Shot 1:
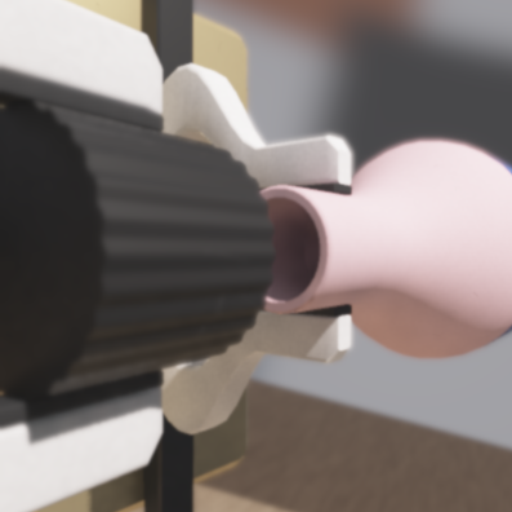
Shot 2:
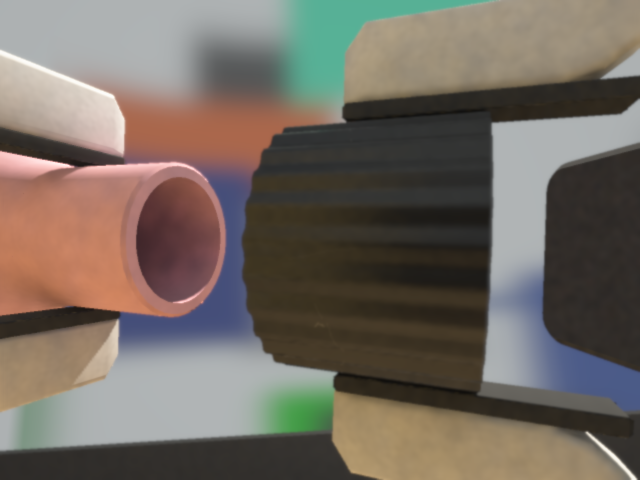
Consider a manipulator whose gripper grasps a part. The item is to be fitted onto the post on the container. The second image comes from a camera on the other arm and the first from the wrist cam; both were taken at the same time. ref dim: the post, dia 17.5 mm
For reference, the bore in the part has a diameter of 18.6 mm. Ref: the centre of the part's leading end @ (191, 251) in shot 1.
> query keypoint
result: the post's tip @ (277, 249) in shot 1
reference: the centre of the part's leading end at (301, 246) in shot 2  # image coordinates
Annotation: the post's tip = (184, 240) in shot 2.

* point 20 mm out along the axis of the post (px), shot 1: (142, 249)
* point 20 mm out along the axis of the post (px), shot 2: (353, 246)
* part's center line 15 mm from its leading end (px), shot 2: (454, 251)
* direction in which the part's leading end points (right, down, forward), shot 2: [-0.94, -0.03, 0.33]
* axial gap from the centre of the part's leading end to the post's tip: 14.4 mm
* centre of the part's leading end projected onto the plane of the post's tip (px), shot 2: (186, 242)
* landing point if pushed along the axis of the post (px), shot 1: (279, 251)
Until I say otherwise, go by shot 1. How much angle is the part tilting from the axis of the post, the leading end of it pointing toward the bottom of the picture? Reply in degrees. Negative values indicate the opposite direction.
0
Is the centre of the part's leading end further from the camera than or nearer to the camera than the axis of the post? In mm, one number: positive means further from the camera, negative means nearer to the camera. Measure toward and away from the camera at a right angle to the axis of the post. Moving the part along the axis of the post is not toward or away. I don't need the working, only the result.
-0.4
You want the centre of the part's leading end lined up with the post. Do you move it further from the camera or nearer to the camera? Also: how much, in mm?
further, 0.4 mm
